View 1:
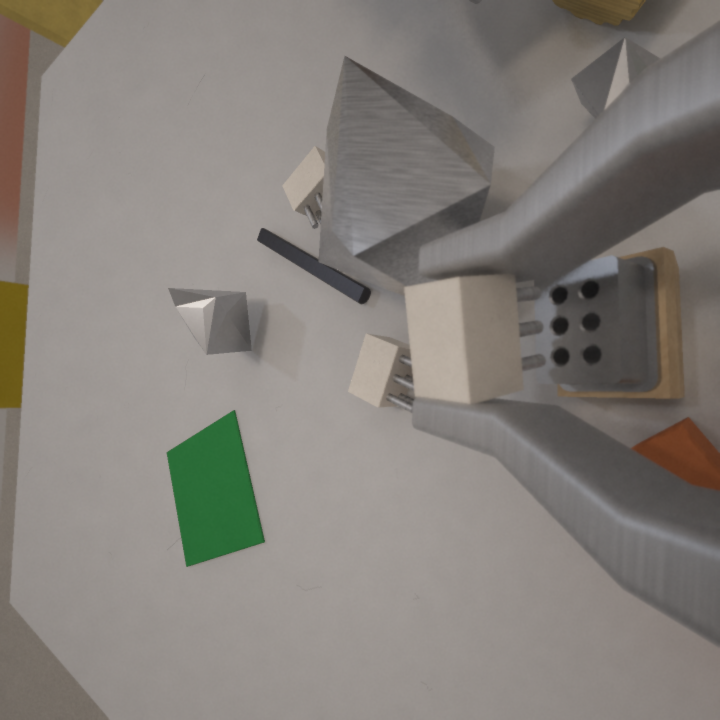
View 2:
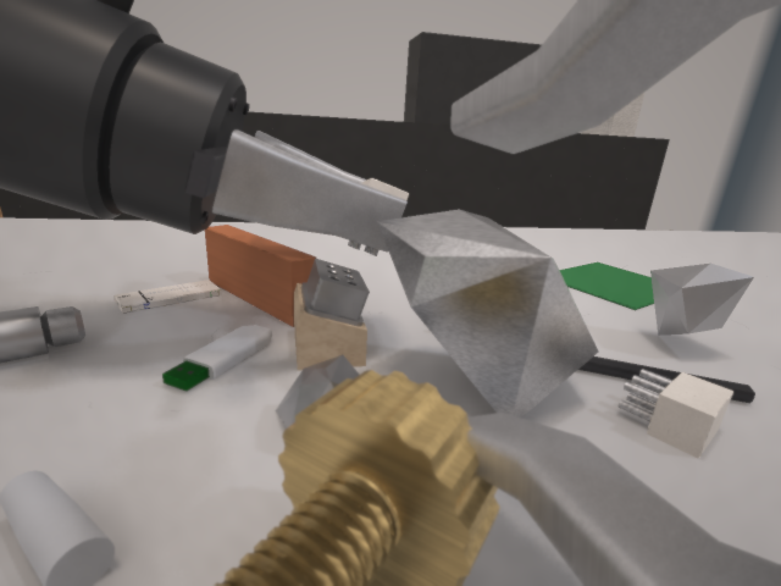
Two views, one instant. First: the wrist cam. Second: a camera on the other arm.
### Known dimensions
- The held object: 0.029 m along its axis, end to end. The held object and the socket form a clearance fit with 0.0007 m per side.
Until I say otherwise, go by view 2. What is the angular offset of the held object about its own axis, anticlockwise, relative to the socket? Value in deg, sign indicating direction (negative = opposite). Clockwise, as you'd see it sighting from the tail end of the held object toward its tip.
-4
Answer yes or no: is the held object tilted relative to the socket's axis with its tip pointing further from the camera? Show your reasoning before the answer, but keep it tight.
If it were straight, the held object would be seen about 79° from end-on
It's seen about 89° from end-on
Its tail end leans 89 - 79 = 10° further from the camera, so its tip points nearer to the camera
So: No
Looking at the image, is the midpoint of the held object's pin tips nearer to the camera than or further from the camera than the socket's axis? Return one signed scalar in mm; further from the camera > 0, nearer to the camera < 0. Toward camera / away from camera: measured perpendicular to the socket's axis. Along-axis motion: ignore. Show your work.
View 2: tip at (361, 250), socket at (341, 274)
View 1: tip at (523, 327), socket at (573, 323)
Let g be the gap along the axis, d the offset away from view 2's camera, and s the offset to the right in view 2
s ≈ 5.0 mm
In view 2 it looks 12.9 mm out along the axis: 0.97 g + 0.26 d = 12.9
In view 1 it looks 2.7 mm across the axis (down is positive): 1.0 d + 0.02 s = 2.7
Solving: g = 12.6 mm, d = 2.6 mm
So: 2.6
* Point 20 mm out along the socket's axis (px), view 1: (523, 316)
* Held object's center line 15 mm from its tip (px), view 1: (480, 334)
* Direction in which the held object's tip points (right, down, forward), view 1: [0.84, -0.14, 0.53]
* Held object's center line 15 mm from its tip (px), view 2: (373, 218)
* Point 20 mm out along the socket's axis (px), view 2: (356, 232)
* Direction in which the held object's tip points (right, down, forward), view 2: [-0.34, 0.94, 0.10]
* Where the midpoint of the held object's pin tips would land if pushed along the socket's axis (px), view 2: (352, 276)
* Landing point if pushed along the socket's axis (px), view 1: (554, 331)
